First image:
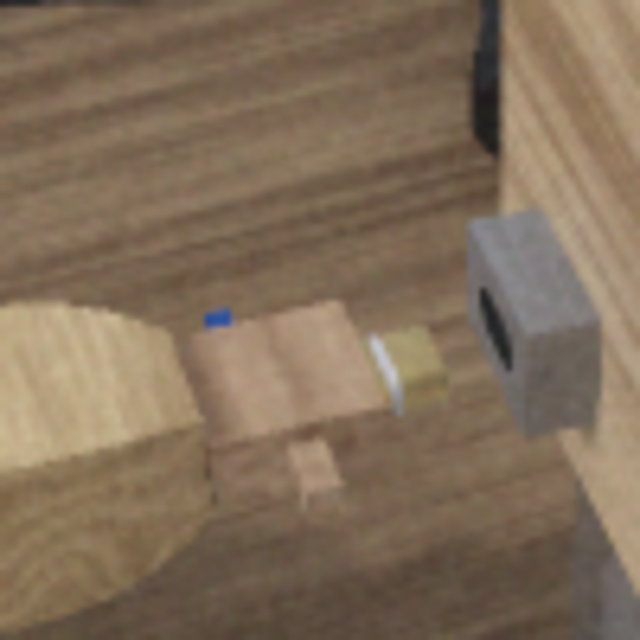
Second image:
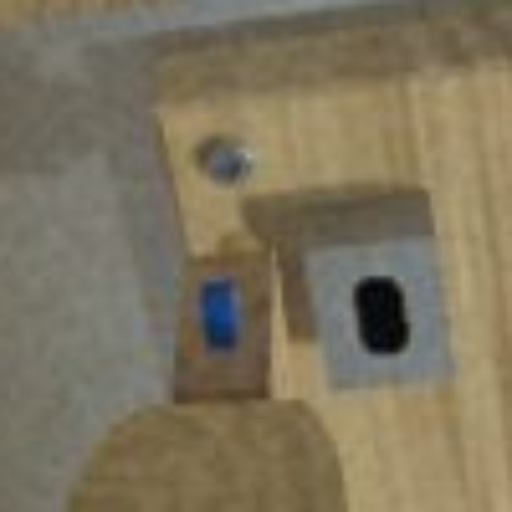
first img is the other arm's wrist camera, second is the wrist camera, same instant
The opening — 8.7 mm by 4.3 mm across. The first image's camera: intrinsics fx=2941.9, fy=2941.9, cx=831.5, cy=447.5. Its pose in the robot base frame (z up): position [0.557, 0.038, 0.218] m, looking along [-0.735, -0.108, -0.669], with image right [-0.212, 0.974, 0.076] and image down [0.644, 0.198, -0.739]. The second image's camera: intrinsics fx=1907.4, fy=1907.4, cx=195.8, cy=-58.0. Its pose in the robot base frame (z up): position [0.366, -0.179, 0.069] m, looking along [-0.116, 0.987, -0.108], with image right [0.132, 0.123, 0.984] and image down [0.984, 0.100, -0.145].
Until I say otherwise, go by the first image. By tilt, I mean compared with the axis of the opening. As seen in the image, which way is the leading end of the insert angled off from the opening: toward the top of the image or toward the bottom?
top

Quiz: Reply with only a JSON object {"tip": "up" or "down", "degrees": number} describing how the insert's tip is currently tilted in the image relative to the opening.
{"tip": "up", "degrees": 2}

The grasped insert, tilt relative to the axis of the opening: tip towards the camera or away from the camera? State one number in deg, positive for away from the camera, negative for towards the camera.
-1

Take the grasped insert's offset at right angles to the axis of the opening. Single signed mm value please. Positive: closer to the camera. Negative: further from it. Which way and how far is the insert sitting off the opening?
-13.4

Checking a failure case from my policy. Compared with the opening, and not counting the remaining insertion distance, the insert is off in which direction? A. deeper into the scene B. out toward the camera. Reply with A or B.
A

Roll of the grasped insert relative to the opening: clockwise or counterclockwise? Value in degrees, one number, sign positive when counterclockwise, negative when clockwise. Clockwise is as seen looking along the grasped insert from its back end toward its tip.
-3
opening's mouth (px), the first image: (496, 329)
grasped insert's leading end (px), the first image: (436, 363)
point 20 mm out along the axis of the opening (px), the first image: (255, 377)
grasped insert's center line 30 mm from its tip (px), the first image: (87, 447)
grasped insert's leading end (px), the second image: (243, 269)
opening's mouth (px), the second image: (381, 316)
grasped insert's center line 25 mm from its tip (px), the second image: (229, 500)
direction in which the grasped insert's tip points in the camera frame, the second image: [0.06, -0.50, 0.87]
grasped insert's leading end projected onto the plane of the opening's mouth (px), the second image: (243, 249)
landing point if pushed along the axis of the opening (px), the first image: (465, 357)
